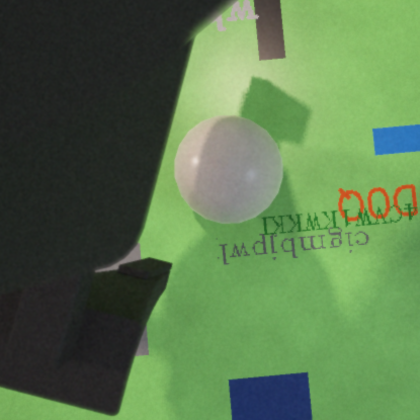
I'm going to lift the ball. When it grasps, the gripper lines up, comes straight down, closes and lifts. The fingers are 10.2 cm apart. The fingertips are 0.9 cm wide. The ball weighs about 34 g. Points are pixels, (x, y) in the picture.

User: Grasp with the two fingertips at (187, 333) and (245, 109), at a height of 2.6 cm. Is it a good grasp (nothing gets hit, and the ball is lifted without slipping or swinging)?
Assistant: Yes.
